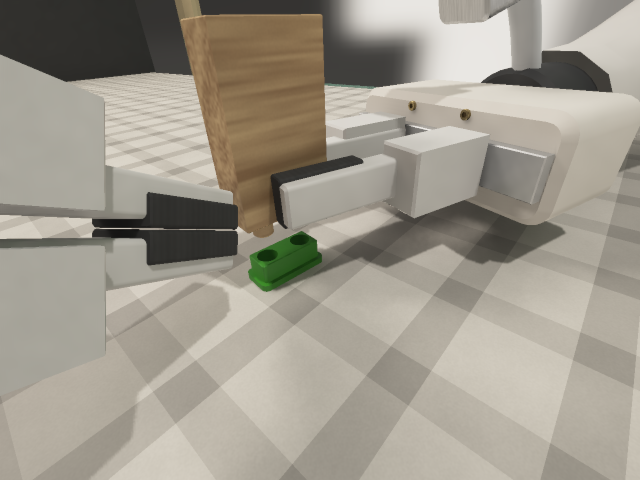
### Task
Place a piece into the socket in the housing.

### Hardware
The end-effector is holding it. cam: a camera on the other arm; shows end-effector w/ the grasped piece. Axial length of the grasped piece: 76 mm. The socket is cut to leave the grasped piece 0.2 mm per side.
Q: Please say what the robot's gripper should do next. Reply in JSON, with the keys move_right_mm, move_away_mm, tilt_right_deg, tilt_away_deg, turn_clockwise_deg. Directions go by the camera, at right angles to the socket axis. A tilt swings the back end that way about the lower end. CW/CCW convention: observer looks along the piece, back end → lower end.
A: {"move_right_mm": 0.1, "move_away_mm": 0.0, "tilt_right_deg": 0, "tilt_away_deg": 0, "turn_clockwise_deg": 0}
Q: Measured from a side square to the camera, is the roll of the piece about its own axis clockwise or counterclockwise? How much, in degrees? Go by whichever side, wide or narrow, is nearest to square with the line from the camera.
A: Counterclockwise, 31 degrees
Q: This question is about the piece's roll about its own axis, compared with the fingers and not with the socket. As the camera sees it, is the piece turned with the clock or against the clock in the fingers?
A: against
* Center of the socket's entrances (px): (284, 247)
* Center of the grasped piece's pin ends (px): (281, 225)
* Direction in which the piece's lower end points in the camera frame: [0.04, 0.84, 0.55]
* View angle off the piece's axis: 60 degrees
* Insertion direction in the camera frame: [0.04, 0.84, 0.55]
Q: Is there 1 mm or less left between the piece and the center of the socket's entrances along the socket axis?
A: No
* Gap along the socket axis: 11.8 mm
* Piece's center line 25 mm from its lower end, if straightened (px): (274, 171)
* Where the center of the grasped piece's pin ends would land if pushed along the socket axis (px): (283, 247)
